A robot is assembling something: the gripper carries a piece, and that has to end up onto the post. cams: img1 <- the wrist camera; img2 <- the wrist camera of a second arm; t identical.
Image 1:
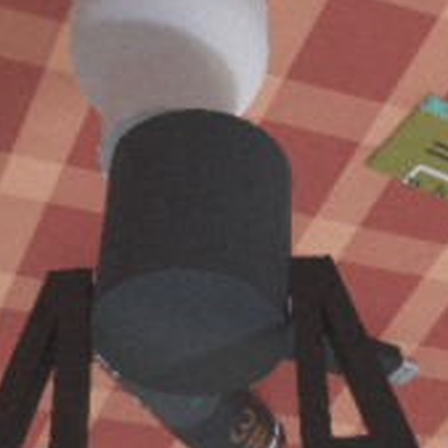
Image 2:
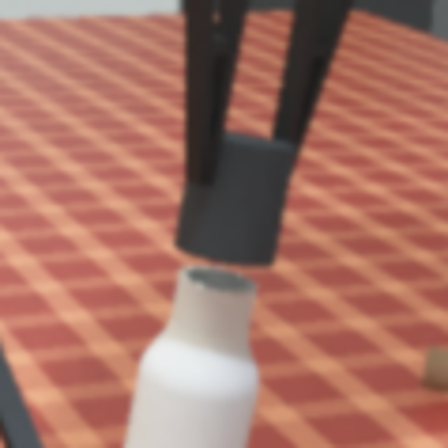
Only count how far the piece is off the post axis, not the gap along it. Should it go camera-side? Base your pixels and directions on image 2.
No.
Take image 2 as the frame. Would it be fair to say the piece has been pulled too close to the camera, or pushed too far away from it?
pulled
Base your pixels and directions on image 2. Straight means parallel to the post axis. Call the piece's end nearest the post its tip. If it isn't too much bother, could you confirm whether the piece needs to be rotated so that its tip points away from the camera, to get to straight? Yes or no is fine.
Yes
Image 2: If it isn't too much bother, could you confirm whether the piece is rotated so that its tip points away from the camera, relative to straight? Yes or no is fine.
No
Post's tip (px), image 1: (168, 162)
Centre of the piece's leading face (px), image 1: (201, 176)
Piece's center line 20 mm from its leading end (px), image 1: (191, 306)
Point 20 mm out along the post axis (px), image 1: (167, 278)
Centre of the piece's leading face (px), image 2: (223, 254)
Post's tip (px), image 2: (218, 278)
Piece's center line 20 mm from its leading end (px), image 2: (241, 158)
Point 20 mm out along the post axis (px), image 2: (237, 185)
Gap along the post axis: 6.6 mm
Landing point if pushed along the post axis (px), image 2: (217, 285)
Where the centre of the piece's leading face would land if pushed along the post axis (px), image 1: (200, 140)
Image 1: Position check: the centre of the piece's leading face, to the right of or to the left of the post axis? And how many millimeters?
Right, 3.9 mm
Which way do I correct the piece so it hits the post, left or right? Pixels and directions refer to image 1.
left
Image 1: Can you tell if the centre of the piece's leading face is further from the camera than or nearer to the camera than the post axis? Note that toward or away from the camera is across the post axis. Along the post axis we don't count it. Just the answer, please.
Nearer
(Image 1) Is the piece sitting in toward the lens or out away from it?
in
